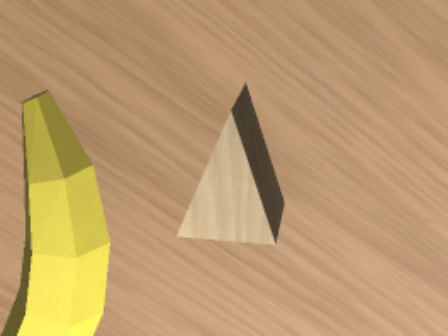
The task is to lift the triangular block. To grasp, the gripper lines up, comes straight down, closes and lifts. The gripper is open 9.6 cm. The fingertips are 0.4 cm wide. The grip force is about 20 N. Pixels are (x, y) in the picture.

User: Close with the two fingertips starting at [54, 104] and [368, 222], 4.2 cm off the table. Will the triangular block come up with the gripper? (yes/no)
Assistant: no
